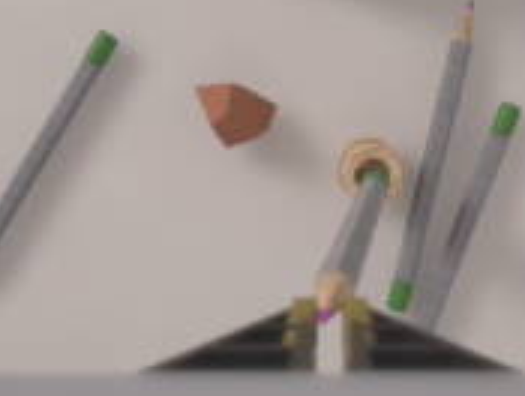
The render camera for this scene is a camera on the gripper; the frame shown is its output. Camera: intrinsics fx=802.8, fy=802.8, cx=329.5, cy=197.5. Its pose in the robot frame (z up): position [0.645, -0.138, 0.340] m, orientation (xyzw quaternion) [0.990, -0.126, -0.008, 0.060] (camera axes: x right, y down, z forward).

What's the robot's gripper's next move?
Tilt the held part's back end 7 deg right and 5 deg toward the top of the picture, pivoting on its leading end. Then push it straight in.

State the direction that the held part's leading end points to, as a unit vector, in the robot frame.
[0.15, 0.05, -0.99]

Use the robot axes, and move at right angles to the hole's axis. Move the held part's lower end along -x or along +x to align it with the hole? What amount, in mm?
0 mm

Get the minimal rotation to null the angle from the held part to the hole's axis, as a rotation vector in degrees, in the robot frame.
[-3, 8, 0]

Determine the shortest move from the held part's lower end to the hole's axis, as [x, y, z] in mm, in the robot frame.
[-0.1, -0.2, 0.0]

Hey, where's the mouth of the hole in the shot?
[373, 176]

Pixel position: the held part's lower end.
[376, 182]

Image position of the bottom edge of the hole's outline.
[372, 194]

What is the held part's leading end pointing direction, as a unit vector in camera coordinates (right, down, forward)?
[0.13, -0.20, 0.97]

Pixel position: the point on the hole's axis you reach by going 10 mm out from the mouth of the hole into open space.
[374, 179]

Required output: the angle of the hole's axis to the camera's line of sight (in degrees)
6 deg

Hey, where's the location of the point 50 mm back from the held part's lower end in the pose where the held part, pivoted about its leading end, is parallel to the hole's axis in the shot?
[387, 200]

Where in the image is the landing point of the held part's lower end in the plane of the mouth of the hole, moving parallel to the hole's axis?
[373, 176]
